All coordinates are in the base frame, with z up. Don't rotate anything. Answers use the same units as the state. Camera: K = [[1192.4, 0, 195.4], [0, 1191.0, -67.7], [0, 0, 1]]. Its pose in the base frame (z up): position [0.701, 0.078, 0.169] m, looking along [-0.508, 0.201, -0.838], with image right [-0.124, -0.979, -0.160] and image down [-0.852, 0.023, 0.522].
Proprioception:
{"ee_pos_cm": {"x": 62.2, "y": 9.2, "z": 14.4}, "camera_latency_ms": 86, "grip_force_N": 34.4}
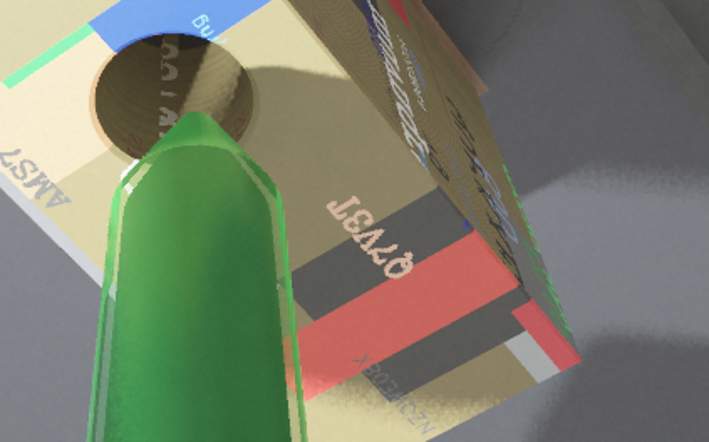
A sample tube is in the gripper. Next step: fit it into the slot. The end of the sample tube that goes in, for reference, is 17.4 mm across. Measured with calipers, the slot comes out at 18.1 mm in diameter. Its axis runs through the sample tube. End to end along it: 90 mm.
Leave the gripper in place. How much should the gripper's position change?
{"x": 0.0, "y": 0.0, "z": 0.0}

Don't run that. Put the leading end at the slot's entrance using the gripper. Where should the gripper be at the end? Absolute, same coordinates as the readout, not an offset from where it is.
{"x": 62.4, "y": 9.5, "z": 14.2}
